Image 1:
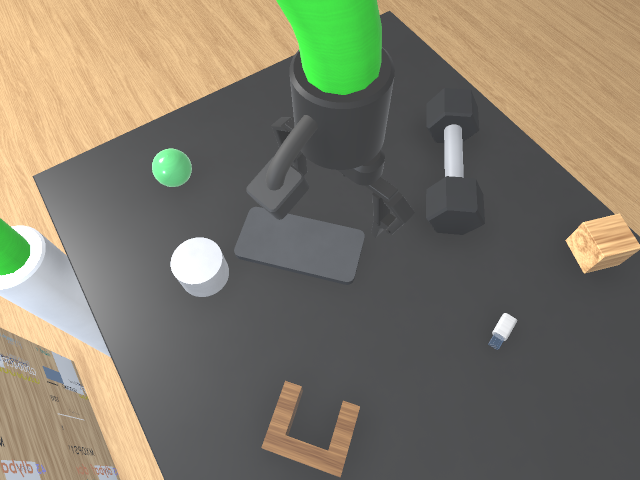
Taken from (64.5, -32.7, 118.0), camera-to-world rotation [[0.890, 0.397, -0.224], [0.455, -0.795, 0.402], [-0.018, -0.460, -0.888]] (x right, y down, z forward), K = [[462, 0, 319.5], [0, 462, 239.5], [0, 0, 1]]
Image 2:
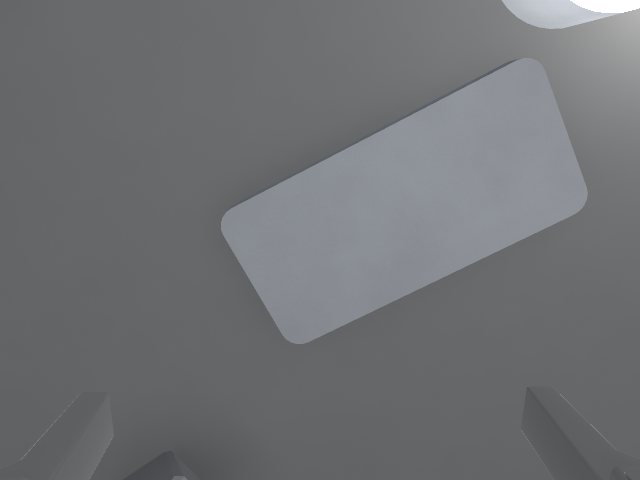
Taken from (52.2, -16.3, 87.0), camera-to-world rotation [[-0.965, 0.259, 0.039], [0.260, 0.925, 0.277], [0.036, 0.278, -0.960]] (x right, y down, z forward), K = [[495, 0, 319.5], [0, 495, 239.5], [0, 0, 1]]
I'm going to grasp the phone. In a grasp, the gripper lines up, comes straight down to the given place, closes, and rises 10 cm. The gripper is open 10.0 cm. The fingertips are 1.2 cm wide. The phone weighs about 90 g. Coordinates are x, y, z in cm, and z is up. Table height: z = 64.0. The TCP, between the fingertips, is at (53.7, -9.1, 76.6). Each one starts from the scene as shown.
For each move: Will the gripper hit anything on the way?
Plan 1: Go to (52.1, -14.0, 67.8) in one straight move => No.
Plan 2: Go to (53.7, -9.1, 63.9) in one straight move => Yes.
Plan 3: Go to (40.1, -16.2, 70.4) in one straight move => No.
